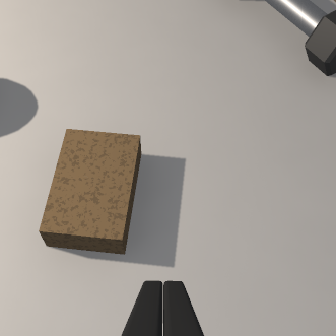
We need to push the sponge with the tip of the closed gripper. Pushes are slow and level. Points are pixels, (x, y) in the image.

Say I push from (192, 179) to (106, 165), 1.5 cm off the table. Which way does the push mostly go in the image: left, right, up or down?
left

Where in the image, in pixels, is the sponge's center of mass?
(94, 189)

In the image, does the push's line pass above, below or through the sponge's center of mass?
Above it

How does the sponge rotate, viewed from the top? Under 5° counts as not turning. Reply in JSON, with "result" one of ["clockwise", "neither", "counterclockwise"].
{"result": "counterclockwise"}
